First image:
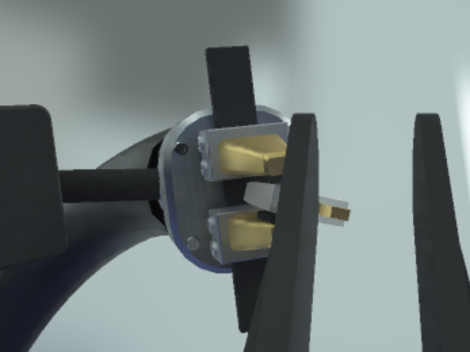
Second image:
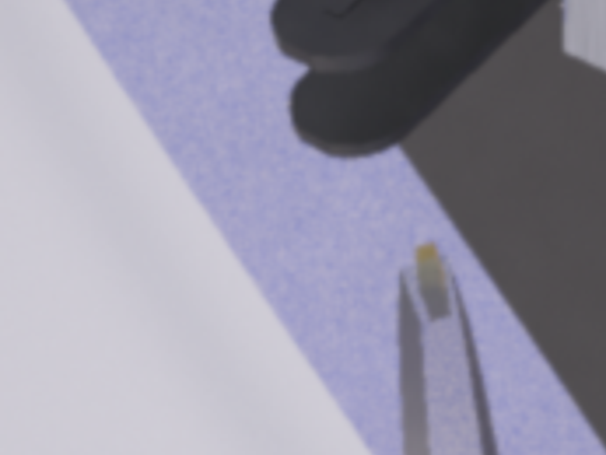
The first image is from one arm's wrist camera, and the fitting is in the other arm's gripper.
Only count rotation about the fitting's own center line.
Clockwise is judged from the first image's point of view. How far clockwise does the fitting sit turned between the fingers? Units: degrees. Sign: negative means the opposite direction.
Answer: 20
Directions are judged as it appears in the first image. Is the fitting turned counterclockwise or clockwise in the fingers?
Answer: clockwise
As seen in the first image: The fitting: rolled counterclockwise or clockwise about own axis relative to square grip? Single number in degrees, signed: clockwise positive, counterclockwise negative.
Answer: 20
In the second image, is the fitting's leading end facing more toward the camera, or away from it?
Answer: away
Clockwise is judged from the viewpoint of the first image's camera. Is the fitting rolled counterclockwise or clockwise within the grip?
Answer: clockwise
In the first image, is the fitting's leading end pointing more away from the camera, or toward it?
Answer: toward
